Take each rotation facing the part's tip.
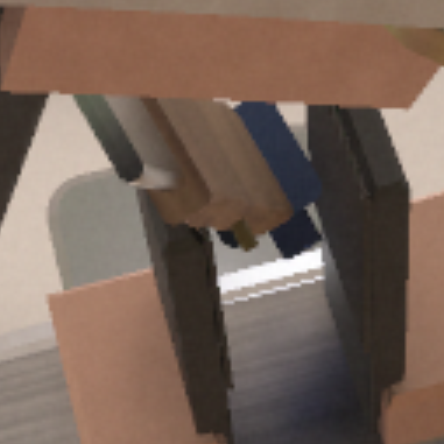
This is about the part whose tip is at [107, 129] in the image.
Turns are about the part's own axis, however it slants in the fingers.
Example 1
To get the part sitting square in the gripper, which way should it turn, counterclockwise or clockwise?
Clockwise
